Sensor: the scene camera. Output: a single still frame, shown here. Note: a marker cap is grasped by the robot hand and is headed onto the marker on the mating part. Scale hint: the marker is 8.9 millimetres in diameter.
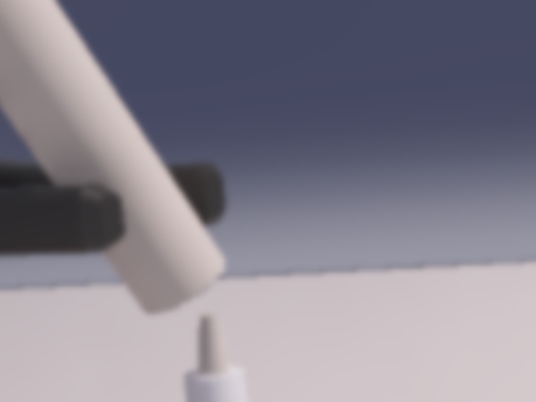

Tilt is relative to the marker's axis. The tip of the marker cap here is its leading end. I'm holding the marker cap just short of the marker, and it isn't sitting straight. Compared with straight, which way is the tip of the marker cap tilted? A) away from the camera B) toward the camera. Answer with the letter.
A
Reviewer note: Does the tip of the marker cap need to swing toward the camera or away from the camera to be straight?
The tip needs to swing 15° toward the camera.
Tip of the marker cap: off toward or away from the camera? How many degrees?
Away, 15°
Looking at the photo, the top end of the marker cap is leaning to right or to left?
left
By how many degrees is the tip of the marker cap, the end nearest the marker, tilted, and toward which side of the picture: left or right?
26° to the right
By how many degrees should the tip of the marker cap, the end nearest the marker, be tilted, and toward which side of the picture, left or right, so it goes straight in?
26° to the left
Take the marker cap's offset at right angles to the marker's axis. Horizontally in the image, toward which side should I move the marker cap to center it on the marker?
The right.
